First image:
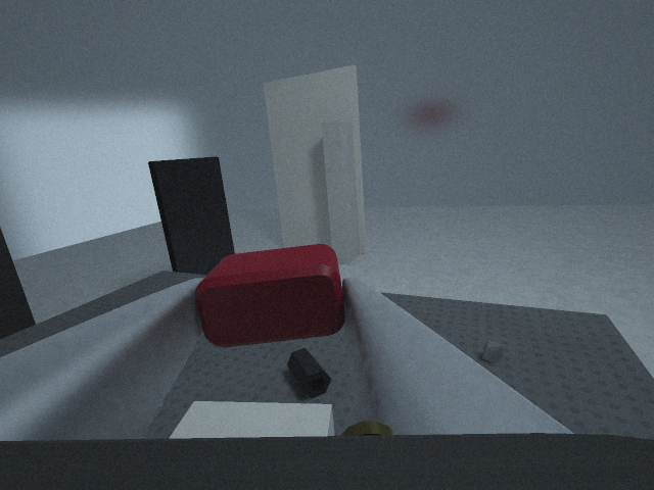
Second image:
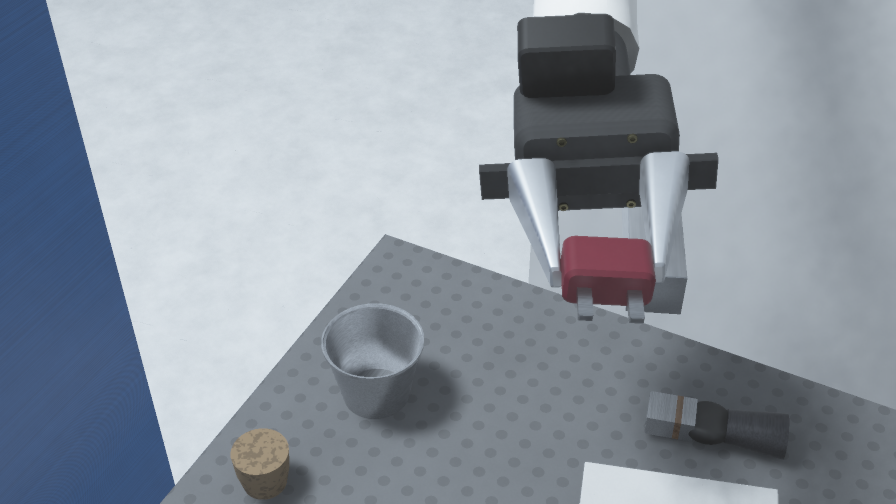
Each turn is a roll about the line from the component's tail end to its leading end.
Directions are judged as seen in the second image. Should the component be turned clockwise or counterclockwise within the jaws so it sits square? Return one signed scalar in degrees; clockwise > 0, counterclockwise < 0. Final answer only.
-7
